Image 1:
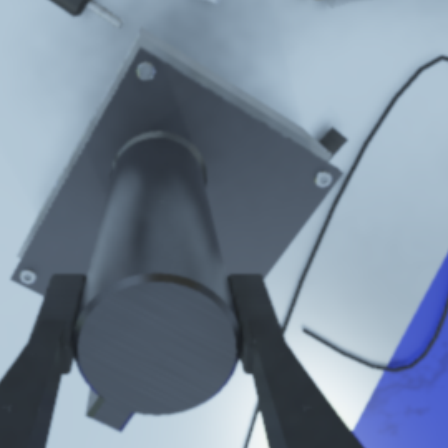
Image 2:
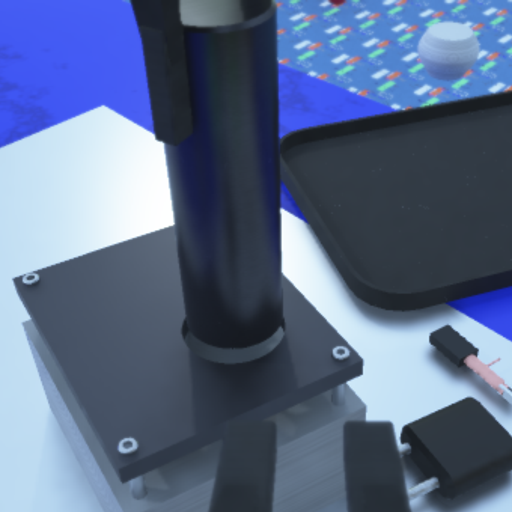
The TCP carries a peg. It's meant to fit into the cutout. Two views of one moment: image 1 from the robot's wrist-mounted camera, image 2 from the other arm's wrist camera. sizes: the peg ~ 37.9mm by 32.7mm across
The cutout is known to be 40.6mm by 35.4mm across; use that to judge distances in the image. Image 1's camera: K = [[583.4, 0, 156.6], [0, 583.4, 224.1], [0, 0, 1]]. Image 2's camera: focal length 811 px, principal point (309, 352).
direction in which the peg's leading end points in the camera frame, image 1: [0.00, -0.38, 0.93]
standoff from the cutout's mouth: 4 mm
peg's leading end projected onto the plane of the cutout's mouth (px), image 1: (156, 178)

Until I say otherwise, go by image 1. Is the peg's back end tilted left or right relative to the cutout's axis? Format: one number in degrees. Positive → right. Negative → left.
-1
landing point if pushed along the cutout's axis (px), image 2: (235, 325)
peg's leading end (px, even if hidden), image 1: (157, 181)
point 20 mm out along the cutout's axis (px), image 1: (159, 197)
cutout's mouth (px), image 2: (233, 326)

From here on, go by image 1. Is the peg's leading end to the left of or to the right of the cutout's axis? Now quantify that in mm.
1 mm left
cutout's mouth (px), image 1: (158, 179)
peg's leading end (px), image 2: (235, 318)
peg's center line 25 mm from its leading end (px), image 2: (230, 259)
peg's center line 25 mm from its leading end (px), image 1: (157, 205)
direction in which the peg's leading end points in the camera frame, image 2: [-0.01, 0.72, 0.70]
